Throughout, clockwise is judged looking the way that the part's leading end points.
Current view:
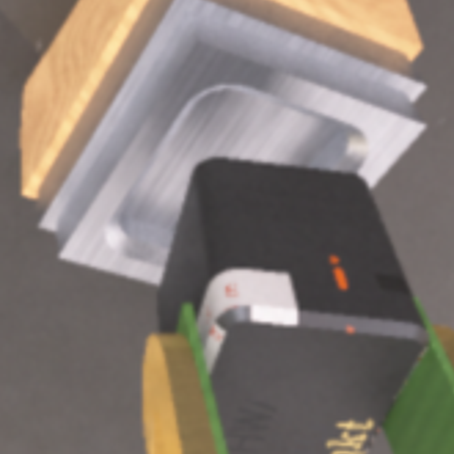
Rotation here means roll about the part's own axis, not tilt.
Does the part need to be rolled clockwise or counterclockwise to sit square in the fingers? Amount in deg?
counterclockwise, 5.3°
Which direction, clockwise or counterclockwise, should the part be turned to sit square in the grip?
counterclockwise
